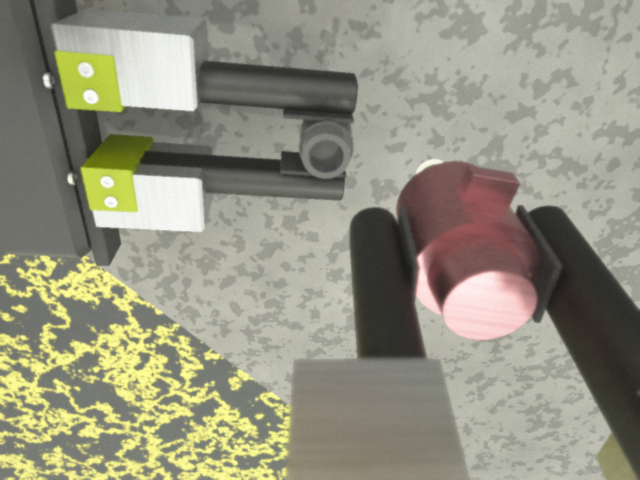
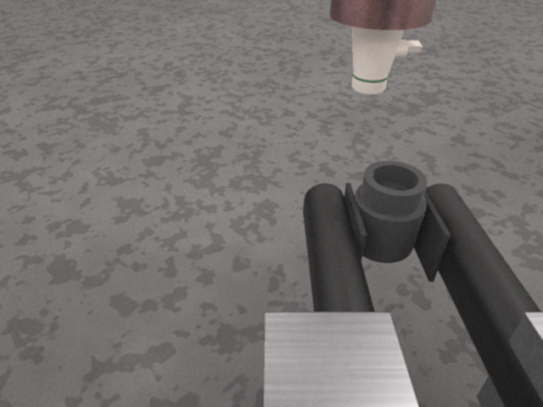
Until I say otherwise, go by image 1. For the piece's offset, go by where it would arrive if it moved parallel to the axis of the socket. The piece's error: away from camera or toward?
Away from the camera.
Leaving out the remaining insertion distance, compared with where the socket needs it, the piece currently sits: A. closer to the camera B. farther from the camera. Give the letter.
B
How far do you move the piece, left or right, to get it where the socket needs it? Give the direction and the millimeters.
33 mm left
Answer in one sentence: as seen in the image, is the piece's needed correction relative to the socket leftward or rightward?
Its needed correction is leftward.
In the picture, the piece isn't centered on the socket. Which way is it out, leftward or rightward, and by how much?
Rightward, 33 mm
